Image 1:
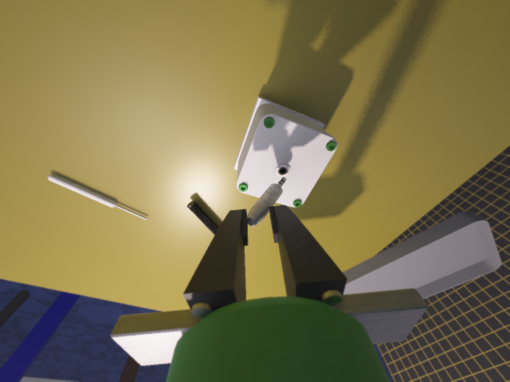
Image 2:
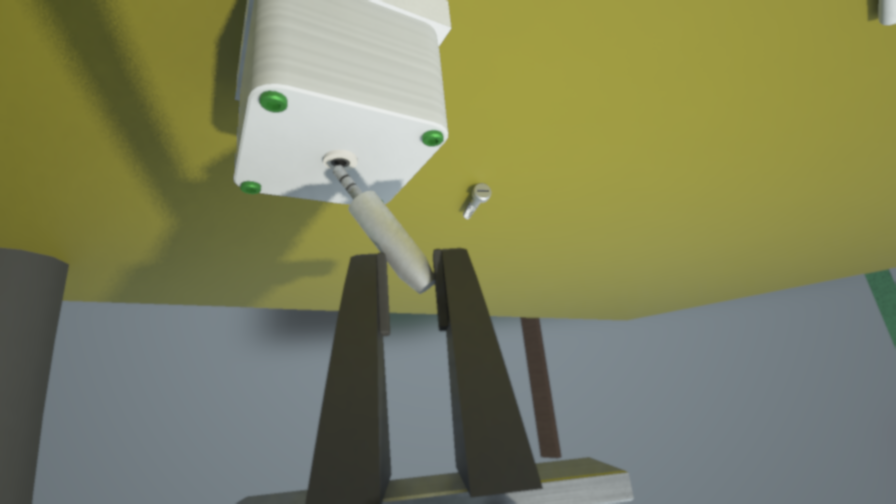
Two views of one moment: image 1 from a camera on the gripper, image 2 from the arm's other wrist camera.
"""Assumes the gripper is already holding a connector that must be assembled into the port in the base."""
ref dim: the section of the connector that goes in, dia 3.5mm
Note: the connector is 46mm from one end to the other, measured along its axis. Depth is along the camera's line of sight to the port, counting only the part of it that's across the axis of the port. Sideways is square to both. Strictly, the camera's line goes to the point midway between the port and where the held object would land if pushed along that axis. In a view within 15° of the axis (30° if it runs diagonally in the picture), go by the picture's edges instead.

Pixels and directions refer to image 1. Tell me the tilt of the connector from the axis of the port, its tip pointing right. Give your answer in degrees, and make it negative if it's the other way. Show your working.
Tip at (284, 178)
30 mm back along its center line: (264, 204)
If it were straight, that would be at (293, 204)
The difference has a component of 27.2 px left
At about 1.74 px/mm, that's 27.2 / 1.74 = 15.6 mm
Its tail end leans asin(15.6 / 30) = 31° that way, so its tip points right
Answer: +31
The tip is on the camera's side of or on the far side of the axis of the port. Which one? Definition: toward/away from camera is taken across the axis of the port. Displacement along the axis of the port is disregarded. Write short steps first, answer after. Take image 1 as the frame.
Image 1: tip at (284, 178), port at (282, 171)
Image 2: tip at (336, 168), port at (340, 162)
Let g be the gap along the axis, d the offset away from image 1's camera, and s the offset to the right in image 1
s ≈ -0.5 mm
In image 1 it looks 5.4 mm out along the axis: 0.48 g + 0.88 d = 5.4
In image 2 it looks 1.9 mm out along the axis: 0.87 g - 0.45 d + 0.21 s = 1.9
Solving: g = 4.3 mm, d = 3.8 mm
Answer: far side
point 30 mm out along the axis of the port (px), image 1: (291, 194)
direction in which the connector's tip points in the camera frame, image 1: [0.49, -0.54, 0.69]
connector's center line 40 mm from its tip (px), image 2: (414, 269)
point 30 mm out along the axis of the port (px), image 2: (341, 252)
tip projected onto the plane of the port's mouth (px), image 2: (336, 156)
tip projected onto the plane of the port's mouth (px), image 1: (283, 175)
